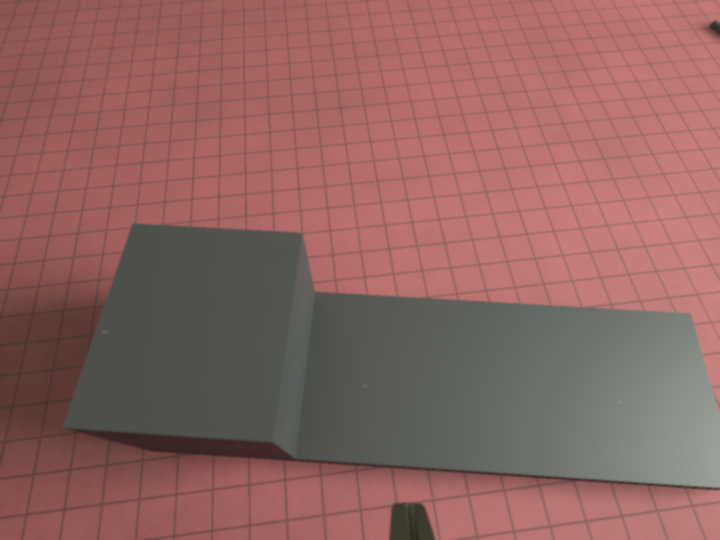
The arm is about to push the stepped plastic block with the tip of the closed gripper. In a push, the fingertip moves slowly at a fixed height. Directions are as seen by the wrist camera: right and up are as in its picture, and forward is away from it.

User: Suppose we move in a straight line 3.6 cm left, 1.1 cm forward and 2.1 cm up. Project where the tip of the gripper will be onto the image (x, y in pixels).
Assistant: (248, 396)

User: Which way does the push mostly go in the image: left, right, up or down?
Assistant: left

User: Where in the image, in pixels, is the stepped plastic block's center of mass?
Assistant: (331, 363)

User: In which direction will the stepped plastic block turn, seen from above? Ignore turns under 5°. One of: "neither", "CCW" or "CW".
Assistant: CW

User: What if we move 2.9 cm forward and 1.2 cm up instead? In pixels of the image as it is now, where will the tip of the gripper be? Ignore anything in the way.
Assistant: (396, 411)
